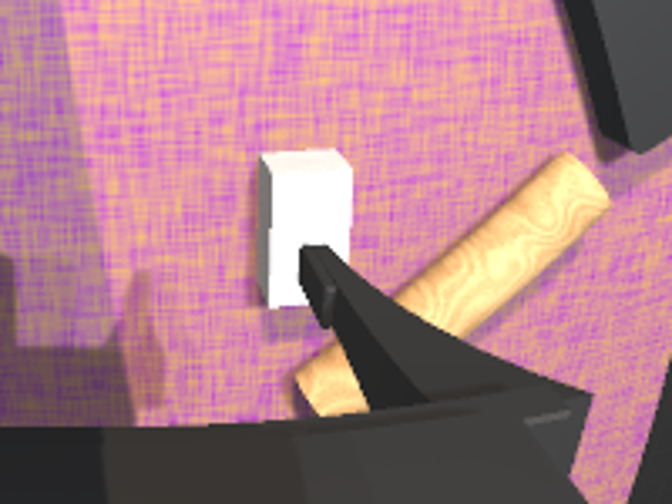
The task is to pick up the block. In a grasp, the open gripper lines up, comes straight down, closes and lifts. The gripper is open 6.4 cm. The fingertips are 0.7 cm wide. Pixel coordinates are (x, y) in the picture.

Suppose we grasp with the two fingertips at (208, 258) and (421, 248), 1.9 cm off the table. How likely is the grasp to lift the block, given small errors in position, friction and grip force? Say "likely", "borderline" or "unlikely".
borderline
